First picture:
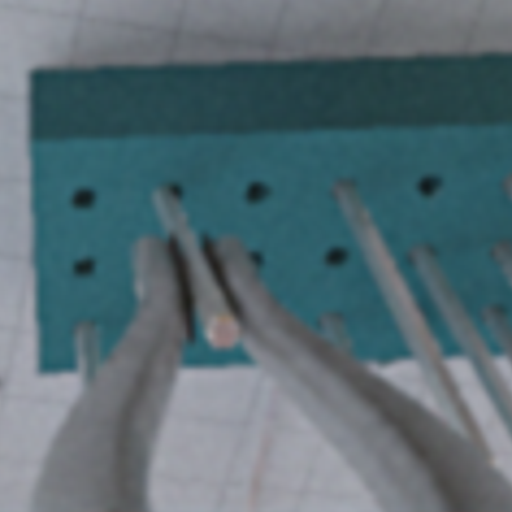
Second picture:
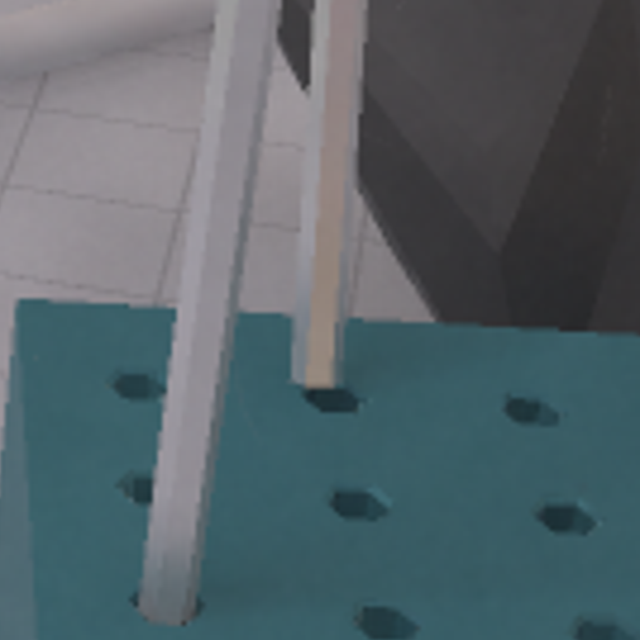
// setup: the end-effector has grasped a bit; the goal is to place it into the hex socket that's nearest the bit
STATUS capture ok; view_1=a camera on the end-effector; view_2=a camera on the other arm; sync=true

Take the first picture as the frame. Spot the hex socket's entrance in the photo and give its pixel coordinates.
[171, 196]

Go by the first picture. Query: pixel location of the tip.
[163, 196]

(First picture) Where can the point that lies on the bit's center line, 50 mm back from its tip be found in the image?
[200, 280]

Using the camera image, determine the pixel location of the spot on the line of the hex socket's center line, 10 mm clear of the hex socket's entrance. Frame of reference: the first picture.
[178, 228]

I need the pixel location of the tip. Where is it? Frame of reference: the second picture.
[315, 384]

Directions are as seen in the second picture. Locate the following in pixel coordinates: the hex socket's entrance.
[334, 395]

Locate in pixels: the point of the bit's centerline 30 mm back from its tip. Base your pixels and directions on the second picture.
[338, 29]

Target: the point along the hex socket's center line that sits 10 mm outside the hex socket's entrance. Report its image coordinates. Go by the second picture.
[351, 294]

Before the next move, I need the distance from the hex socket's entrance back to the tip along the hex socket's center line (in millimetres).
1 mm

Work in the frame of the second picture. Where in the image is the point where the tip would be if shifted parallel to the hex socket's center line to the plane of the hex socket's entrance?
[314, 391]

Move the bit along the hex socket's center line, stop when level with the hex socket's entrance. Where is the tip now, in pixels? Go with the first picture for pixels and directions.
[162, 194]

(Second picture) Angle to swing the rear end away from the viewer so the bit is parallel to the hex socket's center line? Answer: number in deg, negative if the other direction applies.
-20

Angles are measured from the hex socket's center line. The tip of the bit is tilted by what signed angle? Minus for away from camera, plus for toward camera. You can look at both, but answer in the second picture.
+20°

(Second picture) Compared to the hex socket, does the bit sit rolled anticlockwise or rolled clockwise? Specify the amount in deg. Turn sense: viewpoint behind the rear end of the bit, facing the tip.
Hard to tell from this view: somewhere between 7 deg clockwise and 36 deg anticlockwise. A closer look or another angle would help.
